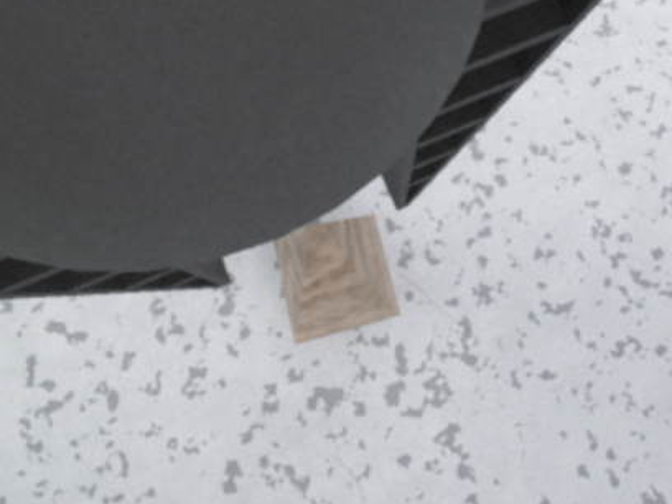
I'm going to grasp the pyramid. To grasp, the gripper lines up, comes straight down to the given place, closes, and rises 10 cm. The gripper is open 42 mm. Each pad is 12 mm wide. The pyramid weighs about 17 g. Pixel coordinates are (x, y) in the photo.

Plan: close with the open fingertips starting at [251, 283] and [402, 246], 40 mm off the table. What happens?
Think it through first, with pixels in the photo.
Way in: clear.
The fingers overlap it by 23 mm from their tips.
Width at the pads: 14 mm
Once gripped, the pads press on it about 15° from head-on.
Weight: about 17 g
Center of mass: [330, 267], 3 mm horizontally from the middle of where it's gripped
The pads can hold that.
Answer: It's held firmly, and lifts cleanly.
